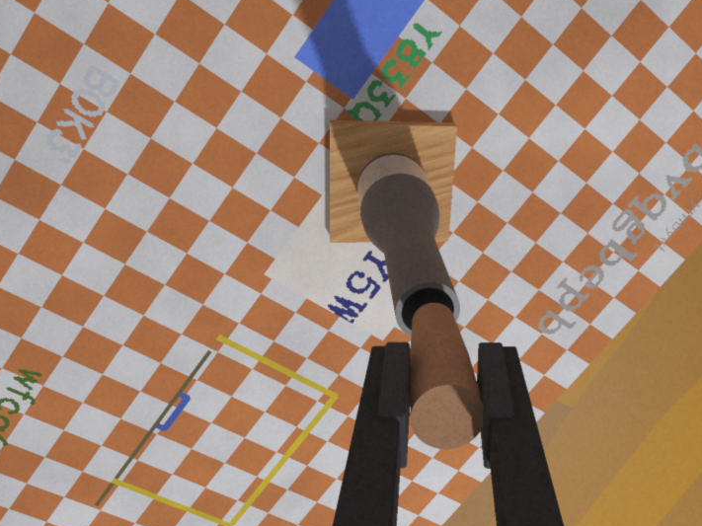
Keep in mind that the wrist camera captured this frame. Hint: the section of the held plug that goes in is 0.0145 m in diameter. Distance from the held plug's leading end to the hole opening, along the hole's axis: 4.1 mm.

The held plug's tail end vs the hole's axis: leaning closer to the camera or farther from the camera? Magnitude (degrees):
closer, 5.5°
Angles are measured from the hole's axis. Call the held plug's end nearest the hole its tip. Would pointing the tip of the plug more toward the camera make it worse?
No
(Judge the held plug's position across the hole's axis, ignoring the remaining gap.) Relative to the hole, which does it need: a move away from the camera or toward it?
toward
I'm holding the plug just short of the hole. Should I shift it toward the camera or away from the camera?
I should shift it toward the camera.
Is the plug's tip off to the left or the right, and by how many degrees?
The right, 3.7°
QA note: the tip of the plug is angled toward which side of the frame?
Right
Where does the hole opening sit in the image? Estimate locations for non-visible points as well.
(427, 311)
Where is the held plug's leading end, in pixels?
(433, 322)
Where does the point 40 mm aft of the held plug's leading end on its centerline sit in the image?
(447, 416)
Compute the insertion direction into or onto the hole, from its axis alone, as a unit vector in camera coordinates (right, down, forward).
[-0.15, -0.34, 0.93]
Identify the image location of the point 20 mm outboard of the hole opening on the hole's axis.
(440, 354)
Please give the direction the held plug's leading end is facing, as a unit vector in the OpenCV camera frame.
[-0.07, -0.27, 0.96]
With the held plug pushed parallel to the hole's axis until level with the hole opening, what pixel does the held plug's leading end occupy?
(431, 314)
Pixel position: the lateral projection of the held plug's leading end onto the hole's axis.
(430, 319)
